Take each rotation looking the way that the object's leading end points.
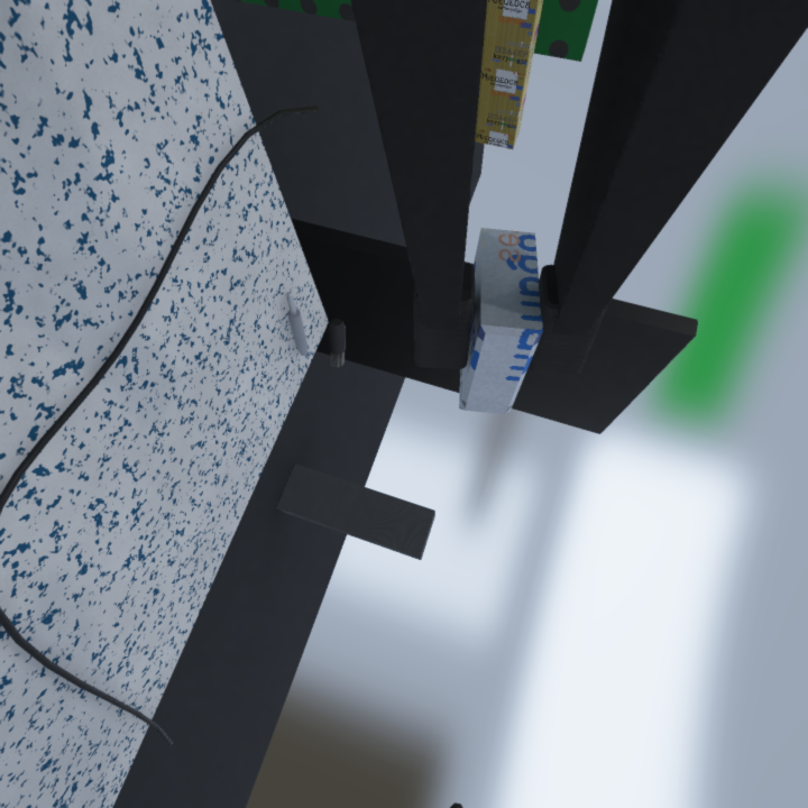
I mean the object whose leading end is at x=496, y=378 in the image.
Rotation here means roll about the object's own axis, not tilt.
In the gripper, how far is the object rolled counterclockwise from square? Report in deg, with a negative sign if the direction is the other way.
5
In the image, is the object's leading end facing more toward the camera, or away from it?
Toward
